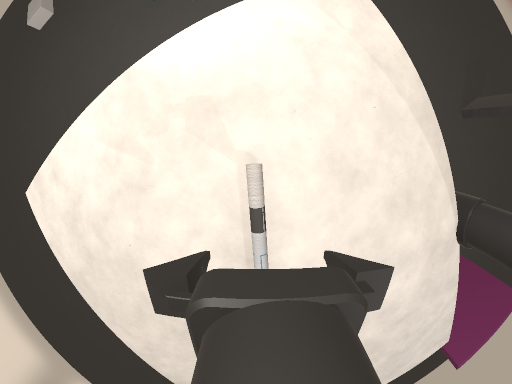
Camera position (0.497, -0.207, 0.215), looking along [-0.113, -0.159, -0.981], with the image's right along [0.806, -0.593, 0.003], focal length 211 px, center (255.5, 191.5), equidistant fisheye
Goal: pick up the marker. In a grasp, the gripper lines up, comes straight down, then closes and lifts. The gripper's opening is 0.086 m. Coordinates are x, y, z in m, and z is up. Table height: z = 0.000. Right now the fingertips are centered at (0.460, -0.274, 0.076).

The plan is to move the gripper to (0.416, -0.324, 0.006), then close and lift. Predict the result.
It's held firmly, and lifts cleanly.

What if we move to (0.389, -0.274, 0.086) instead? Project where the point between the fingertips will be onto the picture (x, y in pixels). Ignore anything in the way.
(196, 303)

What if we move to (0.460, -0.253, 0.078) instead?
(251, 236)

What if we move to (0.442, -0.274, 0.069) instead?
(248, 262)

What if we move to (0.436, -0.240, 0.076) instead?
(214, 239)

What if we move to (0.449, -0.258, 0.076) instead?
(243, 248)

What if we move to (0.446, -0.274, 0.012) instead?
(253, 232)

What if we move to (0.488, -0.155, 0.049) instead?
(207, 106)

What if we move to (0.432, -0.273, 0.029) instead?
(241, 247)
